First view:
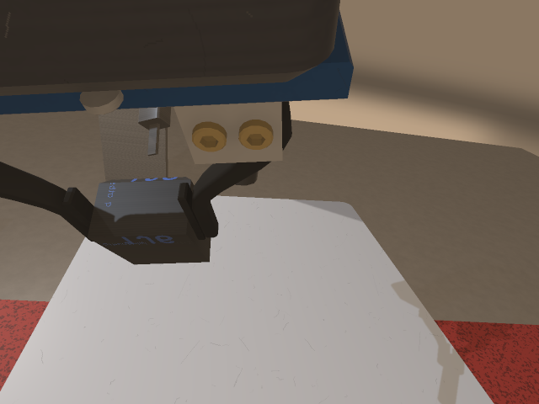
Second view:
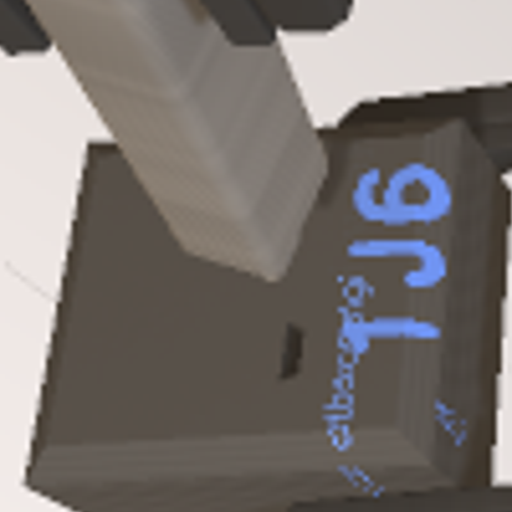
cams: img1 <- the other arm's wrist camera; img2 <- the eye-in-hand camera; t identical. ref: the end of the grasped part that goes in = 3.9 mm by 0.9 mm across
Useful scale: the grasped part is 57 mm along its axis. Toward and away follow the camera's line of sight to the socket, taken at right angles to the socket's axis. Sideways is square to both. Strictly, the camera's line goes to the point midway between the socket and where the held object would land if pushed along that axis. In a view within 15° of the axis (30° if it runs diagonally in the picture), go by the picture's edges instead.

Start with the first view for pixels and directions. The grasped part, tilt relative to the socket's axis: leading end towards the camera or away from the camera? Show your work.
Leading end at (152, 154)
10 mm back along its center line: (154, 127)
If it were straight, that would be at (156, 130)
The difference has a component of 2.7 px towards the camera
At about 1.71 px/mm, that's 2.7 / 1.71 = 1.6 mm
Its tail end leans asin(1.6 / 10) = 9° that way, so its leading end points away from the camera
Answer: Away
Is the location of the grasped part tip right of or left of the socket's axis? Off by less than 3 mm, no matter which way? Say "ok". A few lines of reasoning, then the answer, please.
Leading end at (152, 154), socket at (142, 191)
Gap along the axis ≈ 11.9 mm
Pushed straight in, it lands at (147, 186)
Its miss has a component of 4.6 px right
Scale that way ≈ 3.32 px/mm
Offset = 4.6 / 3.32 = 1.4 mm
Answer: ok
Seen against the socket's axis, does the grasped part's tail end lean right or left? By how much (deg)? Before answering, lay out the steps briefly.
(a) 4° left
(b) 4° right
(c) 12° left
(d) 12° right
Leading end at (152, 154)
10 mm back along its center line: (154, 127)
If it were straight, that would be at (156, 130)
The difference has a component of 2.2 px left
At about 3.12 px/mm, that's 2.2 / 3.12 = 0.7 mm
Its tail end leans asin(0.7 / 10) = 4° that way, so its leading end points right
Answer: a
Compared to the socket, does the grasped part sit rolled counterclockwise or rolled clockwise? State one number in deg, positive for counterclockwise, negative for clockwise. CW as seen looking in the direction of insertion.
-18
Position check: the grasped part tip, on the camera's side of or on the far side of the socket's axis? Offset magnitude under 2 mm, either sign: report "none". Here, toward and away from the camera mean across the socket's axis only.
Camera's side
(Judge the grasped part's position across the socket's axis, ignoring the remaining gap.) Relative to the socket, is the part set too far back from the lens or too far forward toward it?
Too far forward toward the lens, 4.1 mm.
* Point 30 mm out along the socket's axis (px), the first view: (153, 117)
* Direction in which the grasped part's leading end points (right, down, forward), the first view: [0.03, 0.97, -0.25]
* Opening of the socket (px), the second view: (292, 351)
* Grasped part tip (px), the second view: (284, 258)
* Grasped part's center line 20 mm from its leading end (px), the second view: (229, 150)
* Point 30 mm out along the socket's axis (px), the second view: (127, 212)
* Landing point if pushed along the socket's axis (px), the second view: (338, 309)
